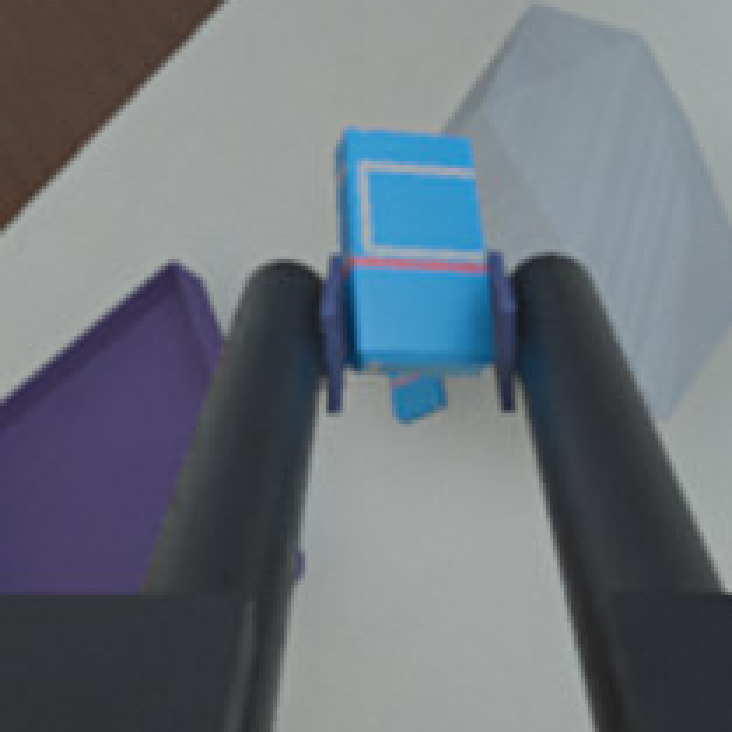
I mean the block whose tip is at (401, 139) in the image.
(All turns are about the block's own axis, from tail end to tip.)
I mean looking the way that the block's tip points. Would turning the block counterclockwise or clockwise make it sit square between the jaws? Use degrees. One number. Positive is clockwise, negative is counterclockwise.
-18
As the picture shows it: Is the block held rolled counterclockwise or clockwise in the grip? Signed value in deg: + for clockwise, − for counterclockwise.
18
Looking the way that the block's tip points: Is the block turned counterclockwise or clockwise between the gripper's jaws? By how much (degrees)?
clockwise, 18°
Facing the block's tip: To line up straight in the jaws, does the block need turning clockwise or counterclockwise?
clockwise
